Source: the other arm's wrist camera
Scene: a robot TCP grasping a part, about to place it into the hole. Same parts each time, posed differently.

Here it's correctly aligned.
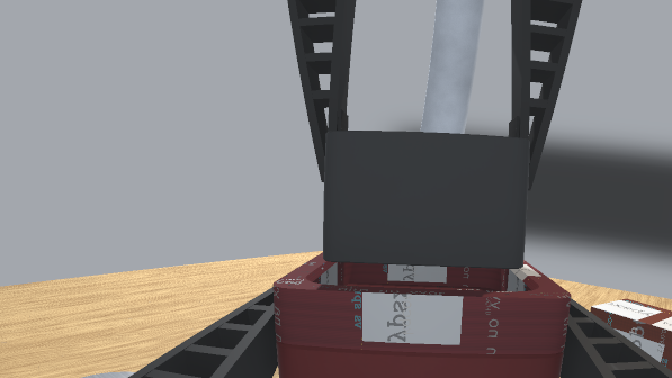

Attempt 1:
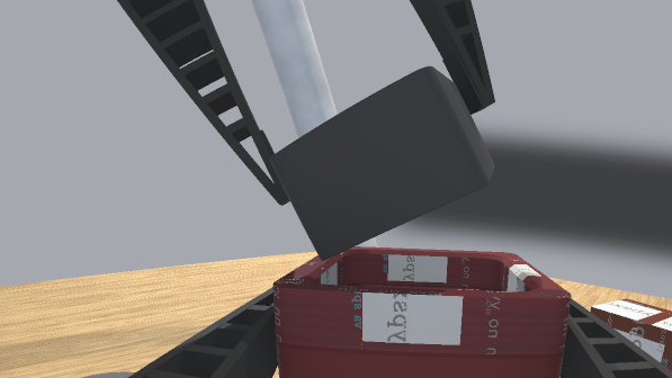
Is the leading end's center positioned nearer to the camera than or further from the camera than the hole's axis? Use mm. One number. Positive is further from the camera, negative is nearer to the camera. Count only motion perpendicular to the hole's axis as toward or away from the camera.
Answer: 4.4
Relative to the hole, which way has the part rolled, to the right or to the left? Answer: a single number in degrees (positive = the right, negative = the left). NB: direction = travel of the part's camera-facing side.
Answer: -13
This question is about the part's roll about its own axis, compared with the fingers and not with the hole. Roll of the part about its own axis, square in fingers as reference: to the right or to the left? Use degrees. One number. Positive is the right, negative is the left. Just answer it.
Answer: -30
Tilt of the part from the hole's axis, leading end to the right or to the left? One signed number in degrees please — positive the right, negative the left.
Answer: 28
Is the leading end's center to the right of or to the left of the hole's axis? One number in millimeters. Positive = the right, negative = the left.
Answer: -2.6

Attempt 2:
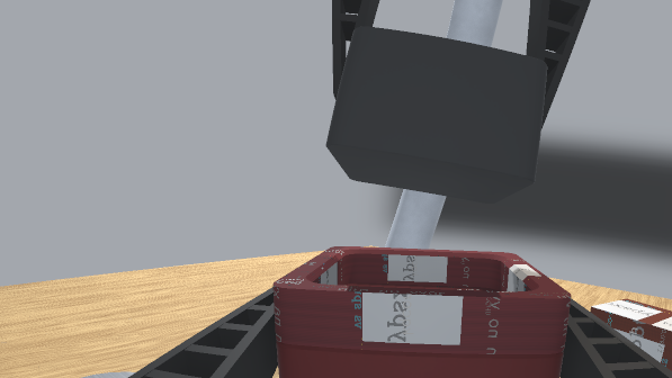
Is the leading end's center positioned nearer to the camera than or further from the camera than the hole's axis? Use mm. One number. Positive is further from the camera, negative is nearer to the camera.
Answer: -4.8
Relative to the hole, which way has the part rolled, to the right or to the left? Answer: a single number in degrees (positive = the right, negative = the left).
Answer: 2
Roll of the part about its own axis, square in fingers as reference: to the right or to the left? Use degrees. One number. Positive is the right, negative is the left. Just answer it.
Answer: 0
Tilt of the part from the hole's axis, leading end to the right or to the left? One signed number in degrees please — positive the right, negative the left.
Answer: -7
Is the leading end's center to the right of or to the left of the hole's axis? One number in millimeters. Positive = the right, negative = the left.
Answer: -0.2

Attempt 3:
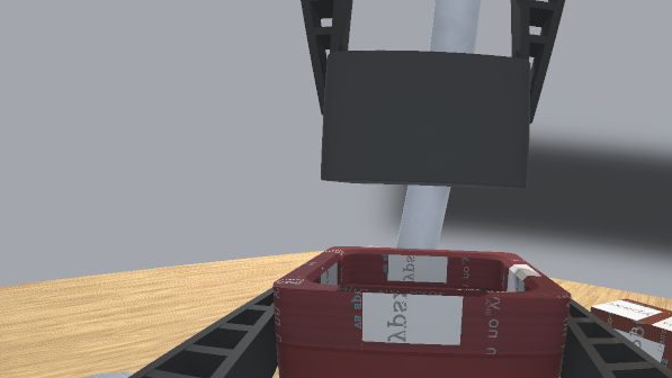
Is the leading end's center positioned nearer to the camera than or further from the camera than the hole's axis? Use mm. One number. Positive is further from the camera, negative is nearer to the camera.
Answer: -1.7
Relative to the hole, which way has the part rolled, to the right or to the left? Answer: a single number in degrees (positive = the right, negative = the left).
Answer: 0
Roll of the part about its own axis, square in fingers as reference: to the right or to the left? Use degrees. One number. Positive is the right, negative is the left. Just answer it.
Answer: 0
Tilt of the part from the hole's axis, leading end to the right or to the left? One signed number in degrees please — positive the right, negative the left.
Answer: 0
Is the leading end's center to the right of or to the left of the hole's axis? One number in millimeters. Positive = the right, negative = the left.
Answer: -0.6

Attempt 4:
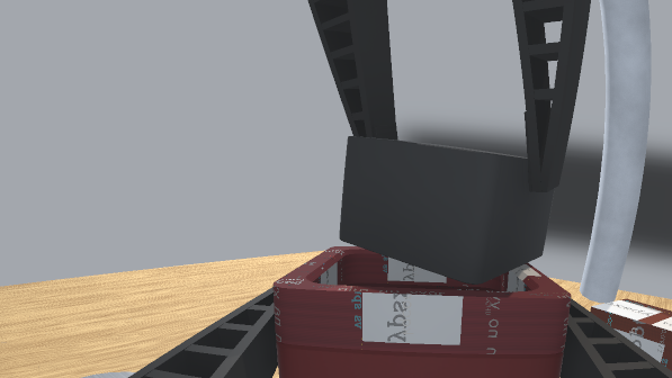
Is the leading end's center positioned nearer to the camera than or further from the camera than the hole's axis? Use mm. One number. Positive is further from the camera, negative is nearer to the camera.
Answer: 10.2
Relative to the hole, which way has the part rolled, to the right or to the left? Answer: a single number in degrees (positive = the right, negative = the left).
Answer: -35
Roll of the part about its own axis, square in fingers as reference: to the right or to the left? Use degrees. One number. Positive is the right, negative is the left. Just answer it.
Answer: 0
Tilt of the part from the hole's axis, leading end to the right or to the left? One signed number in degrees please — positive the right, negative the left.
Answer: -5
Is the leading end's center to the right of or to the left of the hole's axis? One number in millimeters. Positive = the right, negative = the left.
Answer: 7.8

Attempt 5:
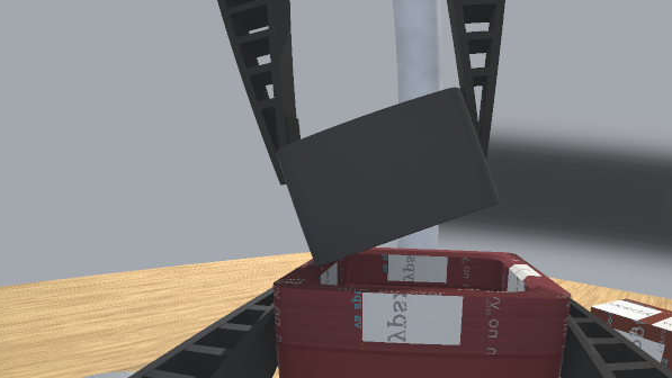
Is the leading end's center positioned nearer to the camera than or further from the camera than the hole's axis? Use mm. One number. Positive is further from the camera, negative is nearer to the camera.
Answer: 4.3
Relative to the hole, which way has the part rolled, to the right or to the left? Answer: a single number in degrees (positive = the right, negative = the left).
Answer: 4
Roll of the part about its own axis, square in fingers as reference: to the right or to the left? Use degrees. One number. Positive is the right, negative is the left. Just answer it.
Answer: 4
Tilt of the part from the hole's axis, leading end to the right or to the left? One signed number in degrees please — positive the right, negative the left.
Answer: 21
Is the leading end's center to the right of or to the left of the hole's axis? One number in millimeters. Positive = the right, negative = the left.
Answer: -6.3
